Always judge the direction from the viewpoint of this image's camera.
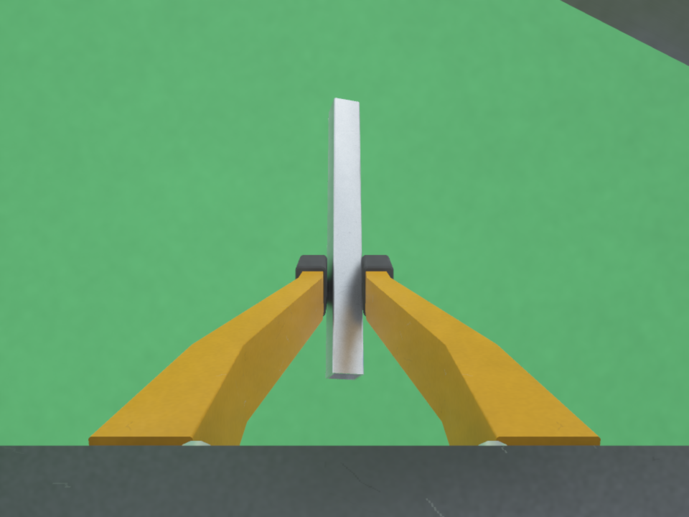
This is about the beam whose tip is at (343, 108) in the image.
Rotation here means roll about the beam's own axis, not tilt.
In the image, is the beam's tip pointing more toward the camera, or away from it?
Away

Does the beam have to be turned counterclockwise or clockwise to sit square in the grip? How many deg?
Counterclockwise, 14.8 degrees
